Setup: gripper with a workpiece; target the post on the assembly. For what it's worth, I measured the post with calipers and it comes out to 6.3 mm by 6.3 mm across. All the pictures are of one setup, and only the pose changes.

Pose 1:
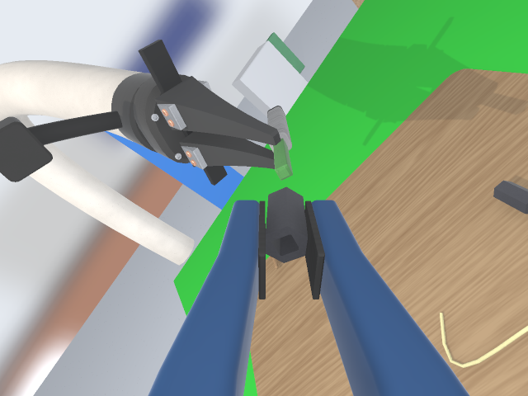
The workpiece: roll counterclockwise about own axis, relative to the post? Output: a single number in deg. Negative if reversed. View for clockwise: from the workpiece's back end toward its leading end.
-1
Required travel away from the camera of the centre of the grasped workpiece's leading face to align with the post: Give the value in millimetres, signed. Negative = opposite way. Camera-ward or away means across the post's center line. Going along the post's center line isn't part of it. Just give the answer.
-0.8
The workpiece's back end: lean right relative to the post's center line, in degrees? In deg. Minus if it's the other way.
-3

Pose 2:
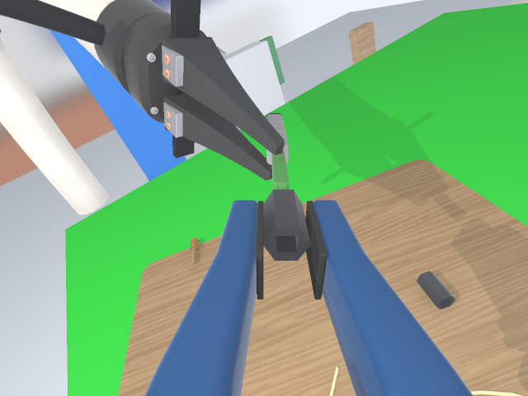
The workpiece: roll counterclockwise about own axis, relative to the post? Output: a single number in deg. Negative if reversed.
0
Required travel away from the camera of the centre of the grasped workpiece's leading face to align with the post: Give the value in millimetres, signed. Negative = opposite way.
0.0
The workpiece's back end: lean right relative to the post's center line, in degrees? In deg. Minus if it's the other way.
0

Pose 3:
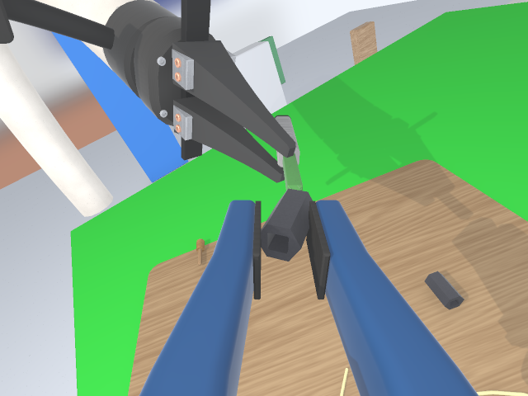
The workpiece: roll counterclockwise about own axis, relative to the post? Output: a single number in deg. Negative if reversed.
0
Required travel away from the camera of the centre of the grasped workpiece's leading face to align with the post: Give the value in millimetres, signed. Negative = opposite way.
1.6
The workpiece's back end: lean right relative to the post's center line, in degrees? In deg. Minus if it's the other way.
-20

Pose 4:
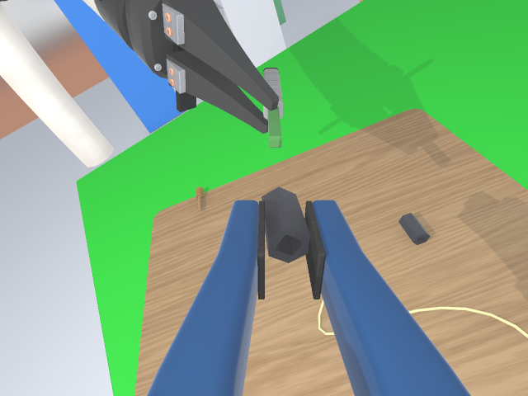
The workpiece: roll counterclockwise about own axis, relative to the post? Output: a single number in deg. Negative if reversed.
-30
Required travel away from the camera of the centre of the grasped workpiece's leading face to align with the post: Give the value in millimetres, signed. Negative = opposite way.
-2.1
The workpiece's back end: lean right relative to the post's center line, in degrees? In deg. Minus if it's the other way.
6

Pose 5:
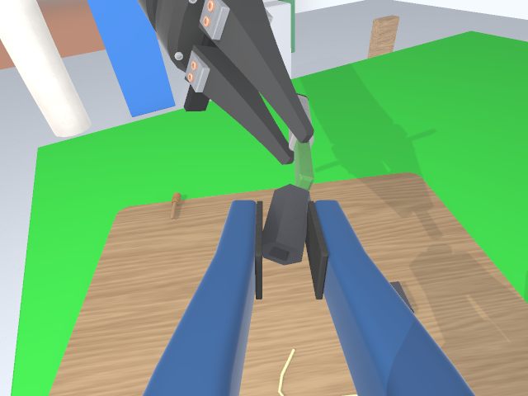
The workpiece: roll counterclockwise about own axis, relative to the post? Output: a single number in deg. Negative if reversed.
-5
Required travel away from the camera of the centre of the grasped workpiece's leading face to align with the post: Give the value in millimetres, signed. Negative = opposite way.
2.2
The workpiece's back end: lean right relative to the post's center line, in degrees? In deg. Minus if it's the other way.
-11
